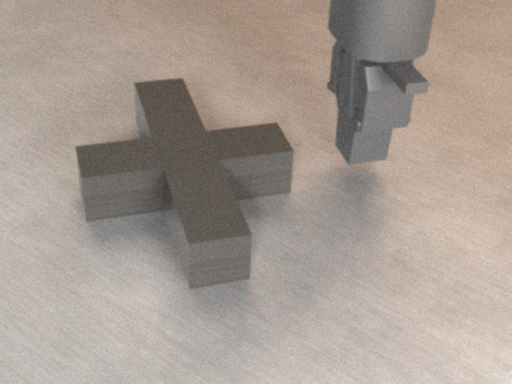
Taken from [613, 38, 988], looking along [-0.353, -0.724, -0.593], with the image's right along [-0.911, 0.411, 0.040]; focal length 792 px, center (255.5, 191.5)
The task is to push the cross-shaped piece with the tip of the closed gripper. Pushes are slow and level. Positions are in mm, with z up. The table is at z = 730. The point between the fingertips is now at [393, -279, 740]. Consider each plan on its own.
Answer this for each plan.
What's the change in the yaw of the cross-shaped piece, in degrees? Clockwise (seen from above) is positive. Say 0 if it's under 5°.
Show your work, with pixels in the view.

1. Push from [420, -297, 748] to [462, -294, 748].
Center of mass: [185, 170]
Path: [305, 133] to [239, 150]
Looking along the push, its line passes 1 mm left of the center of mass.
That leaves almost no lever to turn it.
Answer: 0

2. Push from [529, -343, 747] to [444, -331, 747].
Center of mass: [185, 170]
Path: [97, 130] to [242, 114]
Looking along the push, its line passes 46 mm left of the center of mass.
Pushing on the left turns it clockwise.
Answer: 47

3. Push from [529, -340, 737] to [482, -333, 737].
Center of mass: [185, 170]
Path: [100, 147] to [181, 138]
Looking along the push, its line passes 42 mm left of the center of mass.
Pushing on the left turns it clockwise.
Answer: 24
